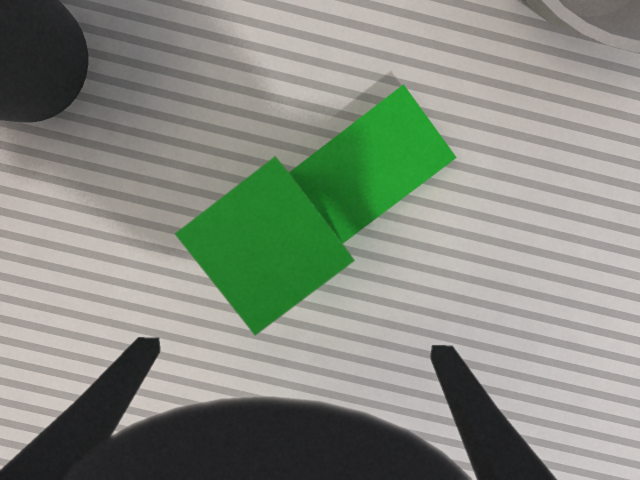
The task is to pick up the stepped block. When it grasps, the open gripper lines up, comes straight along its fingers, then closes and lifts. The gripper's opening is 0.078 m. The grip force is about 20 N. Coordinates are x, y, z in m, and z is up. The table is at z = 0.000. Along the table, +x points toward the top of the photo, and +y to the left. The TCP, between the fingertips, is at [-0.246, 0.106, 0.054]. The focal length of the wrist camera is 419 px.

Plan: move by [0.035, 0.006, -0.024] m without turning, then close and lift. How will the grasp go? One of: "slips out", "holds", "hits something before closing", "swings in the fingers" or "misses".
holds

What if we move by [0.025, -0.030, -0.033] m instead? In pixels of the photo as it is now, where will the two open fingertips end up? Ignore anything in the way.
[275, 246] and [490, 252]

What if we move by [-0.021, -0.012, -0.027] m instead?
[224, 375] and [443, 381]

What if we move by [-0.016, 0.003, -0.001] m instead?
[151, 397] and [417, 403]
